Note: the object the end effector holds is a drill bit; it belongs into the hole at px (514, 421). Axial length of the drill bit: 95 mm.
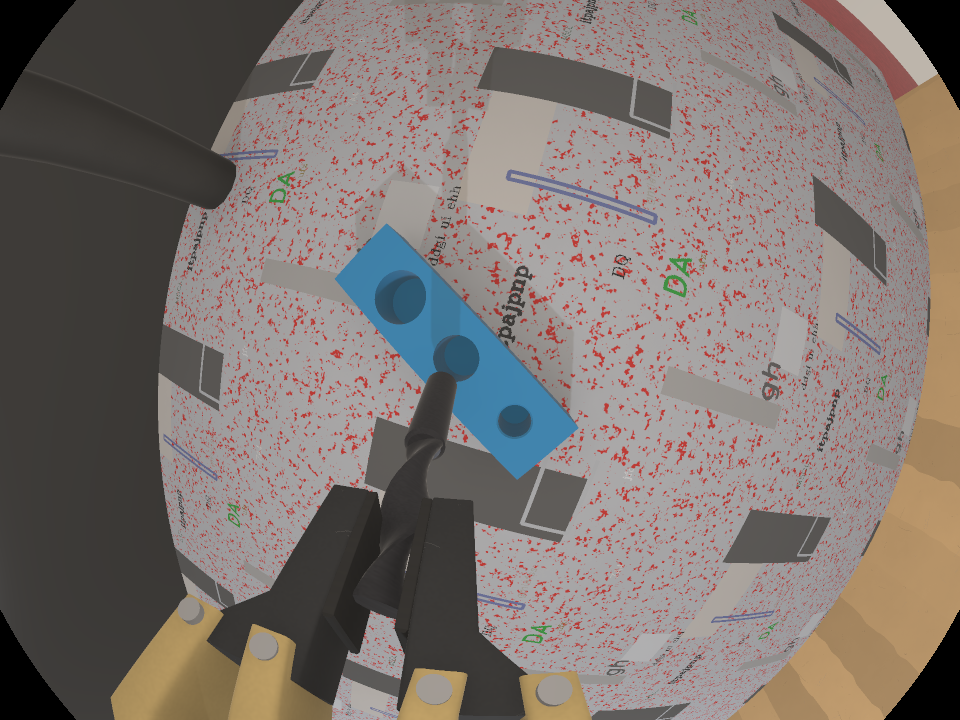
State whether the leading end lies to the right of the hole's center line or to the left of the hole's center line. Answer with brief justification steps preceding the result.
Leading end at [442, 384], hole at [514, 421]
Gap along the axis ≈ 10.3 mm
Pushed straight in, it lands at [447, 381]
Its miss has a component of 67.9 px to the left
Scale that way ≈ 2.3 px/mm
Offset = 67.9 / 2.3 = 29.5 mm
Answer: left

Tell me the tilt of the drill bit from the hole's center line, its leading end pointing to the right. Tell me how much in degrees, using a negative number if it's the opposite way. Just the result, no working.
-4

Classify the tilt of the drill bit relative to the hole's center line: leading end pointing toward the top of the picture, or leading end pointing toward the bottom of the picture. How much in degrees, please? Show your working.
Leading end at [442, 384]
50 mm back along its center line: [419, 463]
If it were straight, that would be at [401, 411]
The difference has a component of 53.9 px toward the bottom of the picture
At about 3.54 px/mm, that's 53.9 / 3.54 = 15.2 mm
Its rear end leans asin(15.2 / 50) = 18° that way, so its leading end points toward the top of the picture
Answer: up, 18 degrees

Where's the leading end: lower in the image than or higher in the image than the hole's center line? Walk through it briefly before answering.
Leading end at [442, 384], hole at [514, 421]
Gap along the axis ≈ 10.3 mm
Pushed straight in, it lands at [447, 381]
Its miss has a component of 39.3 px toward the top of the picture
Scale that way ≈ 2.27 px/mm
Offset = 39.3 / 2.27 = 17.3 mm
Answer: higher

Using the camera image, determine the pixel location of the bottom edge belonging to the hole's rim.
[514, 437]

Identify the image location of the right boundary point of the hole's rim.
[531, 421]

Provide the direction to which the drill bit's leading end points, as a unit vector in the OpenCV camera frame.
[0.03, -0.37, 0.93]

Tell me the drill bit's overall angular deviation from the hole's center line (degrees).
18 degrees
